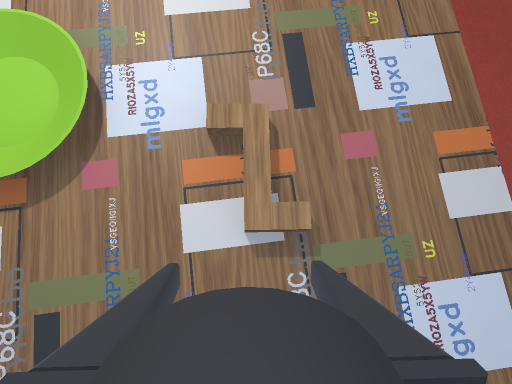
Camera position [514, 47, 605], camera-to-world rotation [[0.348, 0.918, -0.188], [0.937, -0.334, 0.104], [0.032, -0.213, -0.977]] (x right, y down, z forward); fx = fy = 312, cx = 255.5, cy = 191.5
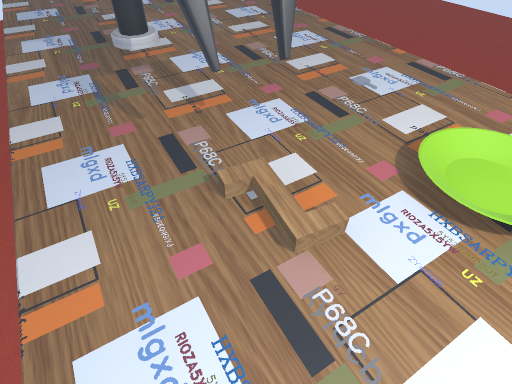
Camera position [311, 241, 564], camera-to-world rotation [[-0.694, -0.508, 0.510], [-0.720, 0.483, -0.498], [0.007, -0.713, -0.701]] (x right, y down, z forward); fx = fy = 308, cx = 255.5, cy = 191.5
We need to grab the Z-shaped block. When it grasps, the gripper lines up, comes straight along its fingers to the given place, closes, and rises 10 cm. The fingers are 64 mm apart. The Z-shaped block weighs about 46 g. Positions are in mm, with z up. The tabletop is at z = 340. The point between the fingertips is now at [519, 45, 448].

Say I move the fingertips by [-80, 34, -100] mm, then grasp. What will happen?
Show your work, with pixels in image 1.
Open fingertips: [213, 164] and [288, 164]
Their height above the table: 8 mm
Way in: clear.
The fingers overlap it by 17 mm from their tips.
Width at the pads: 22 mm
Once gripped, the pads press on it head-on.
Weight: about 46 g
Center of mass: [256, 167]
The pads can hold that.
Answer: It's held firmly, and lifts cleanly.

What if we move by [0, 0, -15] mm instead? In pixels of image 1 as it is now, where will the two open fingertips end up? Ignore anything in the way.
[185, 272] and [305, 270]

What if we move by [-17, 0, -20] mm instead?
[177, 242] and [291, 240]
